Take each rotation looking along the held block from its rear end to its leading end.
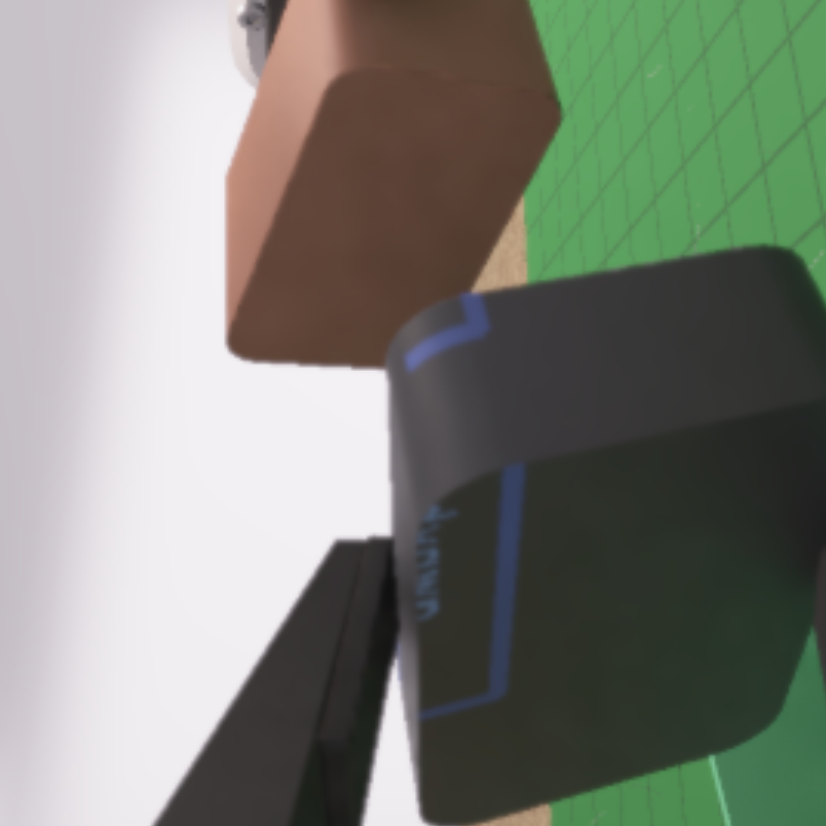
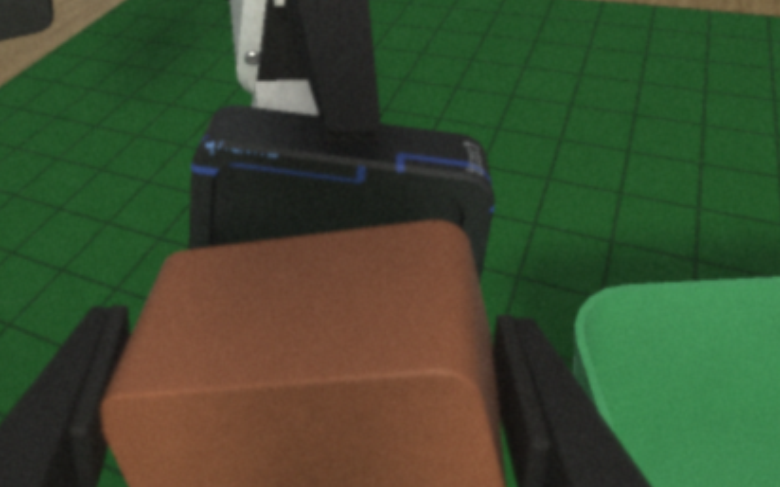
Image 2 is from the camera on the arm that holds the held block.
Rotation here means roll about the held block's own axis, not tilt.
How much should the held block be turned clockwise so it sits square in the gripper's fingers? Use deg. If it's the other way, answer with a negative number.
16
